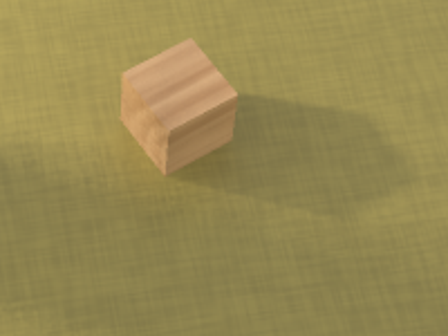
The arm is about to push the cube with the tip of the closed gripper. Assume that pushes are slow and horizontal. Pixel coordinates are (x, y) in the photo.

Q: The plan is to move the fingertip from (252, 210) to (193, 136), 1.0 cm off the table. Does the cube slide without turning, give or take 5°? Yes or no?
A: Yes
